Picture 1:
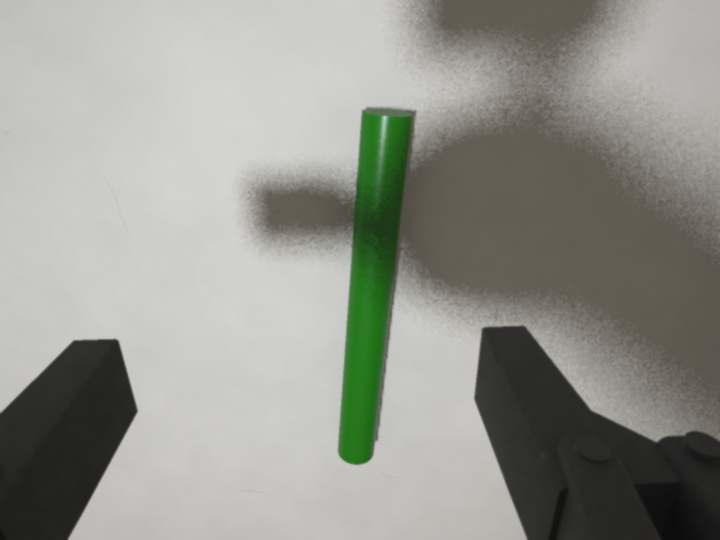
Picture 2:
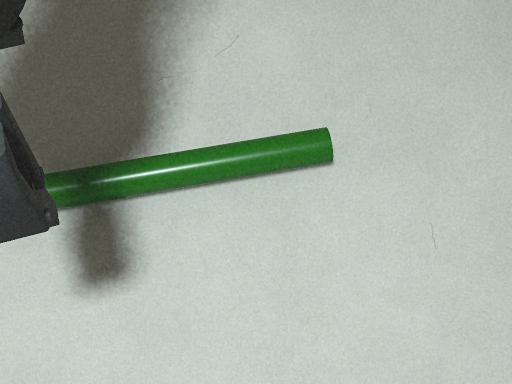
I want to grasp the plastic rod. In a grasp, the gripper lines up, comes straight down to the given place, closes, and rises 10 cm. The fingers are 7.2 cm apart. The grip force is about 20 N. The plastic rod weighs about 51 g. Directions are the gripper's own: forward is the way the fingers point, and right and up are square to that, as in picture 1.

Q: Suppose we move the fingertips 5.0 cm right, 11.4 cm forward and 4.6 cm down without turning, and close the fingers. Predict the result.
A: A finger hits the plastic rod on the way in.

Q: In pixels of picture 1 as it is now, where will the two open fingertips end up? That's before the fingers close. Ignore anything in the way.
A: [358, 296] and [513, 291]

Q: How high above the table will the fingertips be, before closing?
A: 1.2 cm

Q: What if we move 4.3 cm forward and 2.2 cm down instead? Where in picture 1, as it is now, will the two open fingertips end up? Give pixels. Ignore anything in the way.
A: [199, 346] and [435, 338]

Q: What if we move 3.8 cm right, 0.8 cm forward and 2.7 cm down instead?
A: [321, 438] and [610, 427]

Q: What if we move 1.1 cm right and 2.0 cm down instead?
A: [198, 447] and [517, 434]
